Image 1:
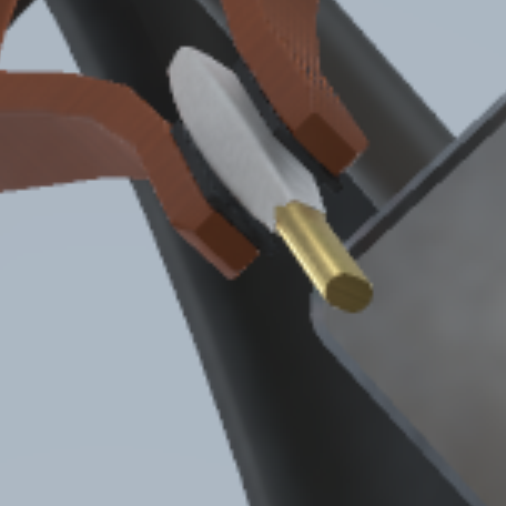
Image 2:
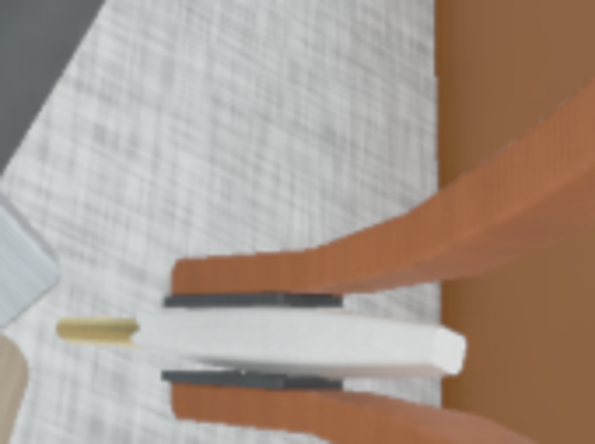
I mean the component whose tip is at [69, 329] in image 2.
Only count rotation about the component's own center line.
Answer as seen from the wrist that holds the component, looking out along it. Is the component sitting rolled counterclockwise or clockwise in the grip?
clockwise
